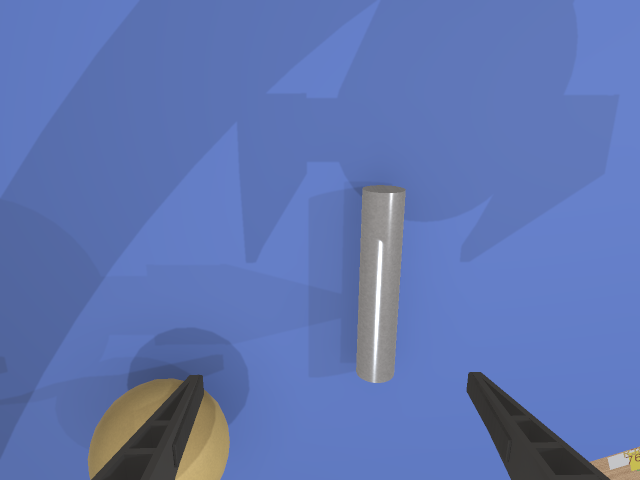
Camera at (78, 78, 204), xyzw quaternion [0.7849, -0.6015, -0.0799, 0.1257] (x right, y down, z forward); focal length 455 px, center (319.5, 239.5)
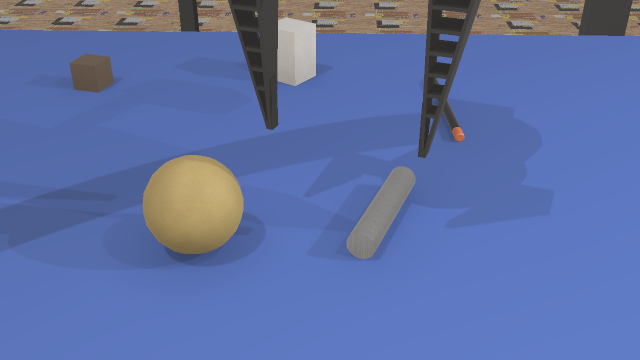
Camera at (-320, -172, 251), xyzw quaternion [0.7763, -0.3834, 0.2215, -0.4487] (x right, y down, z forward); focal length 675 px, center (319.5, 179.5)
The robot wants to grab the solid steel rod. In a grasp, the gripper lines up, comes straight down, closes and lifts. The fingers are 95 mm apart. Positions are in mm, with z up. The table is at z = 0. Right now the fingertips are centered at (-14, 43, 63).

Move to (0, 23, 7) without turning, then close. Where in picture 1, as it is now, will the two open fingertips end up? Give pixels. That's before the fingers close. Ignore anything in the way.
(278, 298) and (478, 297)

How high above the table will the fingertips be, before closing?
7 mm

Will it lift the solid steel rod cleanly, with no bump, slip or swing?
Yes.

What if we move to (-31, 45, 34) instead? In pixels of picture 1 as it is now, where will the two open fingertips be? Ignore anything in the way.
(206, 376) and (426, 373)

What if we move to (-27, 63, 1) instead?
(186, 323) and (378, 322)

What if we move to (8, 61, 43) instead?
(179, 296) and (426, 294)

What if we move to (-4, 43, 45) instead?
(218, 335) and (460, 333)
